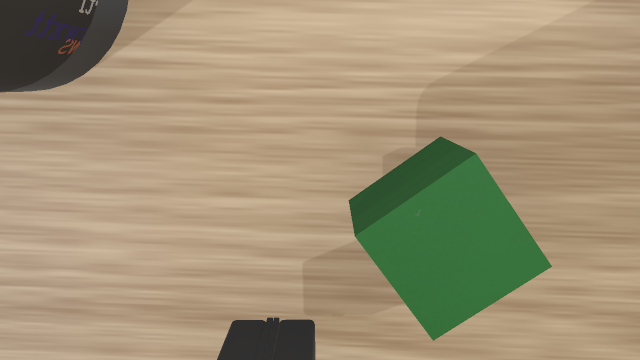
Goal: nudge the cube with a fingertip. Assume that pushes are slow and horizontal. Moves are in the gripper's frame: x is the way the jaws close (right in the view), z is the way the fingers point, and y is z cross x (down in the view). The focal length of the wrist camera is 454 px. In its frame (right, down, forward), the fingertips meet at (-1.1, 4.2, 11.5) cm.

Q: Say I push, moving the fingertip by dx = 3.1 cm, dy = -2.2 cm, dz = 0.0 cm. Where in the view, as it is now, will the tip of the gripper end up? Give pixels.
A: (399, 261)

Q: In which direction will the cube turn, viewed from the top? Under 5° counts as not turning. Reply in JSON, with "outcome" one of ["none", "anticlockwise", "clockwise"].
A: {"outcome": "none"}

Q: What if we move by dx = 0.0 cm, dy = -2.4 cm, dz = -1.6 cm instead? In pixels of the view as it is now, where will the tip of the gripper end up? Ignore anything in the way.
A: (261, 288)
